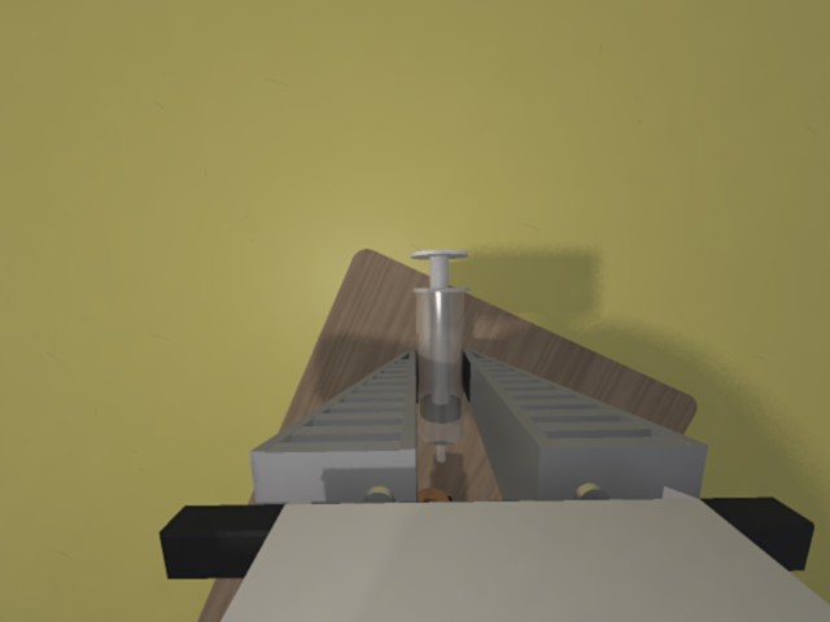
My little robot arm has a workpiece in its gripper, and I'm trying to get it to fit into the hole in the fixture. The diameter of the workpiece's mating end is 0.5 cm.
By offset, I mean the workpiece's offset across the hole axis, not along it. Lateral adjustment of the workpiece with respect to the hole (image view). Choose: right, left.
Left
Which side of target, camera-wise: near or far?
Far.
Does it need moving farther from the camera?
No.
